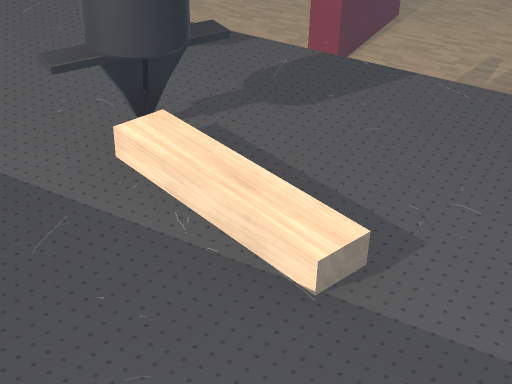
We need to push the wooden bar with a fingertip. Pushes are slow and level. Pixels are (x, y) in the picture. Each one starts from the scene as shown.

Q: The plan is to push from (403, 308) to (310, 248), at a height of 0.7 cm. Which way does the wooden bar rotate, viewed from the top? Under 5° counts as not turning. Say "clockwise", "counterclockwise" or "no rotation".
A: no rotation

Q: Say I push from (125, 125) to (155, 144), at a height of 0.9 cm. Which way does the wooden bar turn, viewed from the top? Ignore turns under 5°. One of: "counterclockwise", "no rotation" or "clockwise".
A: no rotation

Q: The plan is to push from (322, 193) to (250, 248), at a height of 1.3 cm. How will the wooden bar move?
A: It slides, and turns clockwise by about 30° (seen from above).

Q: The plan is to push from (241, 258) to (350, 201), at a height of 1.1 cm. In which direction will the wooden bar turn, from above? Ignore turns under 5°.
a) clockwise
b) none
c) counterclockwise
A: c

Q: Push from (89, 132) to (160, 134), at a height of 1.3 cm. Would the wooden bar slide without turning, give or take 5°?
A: No.

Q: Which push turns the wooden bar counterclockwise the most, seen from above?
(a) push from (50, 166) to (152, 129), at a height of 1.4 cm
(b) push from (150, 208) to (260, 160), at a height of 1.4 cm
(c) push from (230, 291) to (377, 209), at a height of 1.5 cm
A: (c)

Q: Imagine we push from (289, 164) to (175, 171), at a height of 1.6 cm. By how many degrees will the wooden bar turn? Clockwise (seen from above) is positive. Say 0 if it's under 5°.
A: -22

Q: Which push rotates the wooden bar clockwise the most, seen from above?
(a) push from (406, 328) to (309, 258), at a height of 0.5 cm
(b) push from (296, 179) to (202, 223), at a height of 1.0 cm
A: (b)

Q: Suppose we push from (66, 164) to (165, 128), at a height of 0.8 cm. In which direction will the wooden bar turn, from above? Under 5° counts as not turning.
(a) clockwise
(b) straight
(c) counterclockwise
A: a

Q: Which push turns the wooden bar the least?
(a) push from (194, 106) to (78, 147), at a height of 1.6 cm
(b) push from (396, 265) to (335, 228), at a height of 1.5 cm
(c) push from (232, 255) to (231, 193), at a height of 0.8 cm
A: (b)
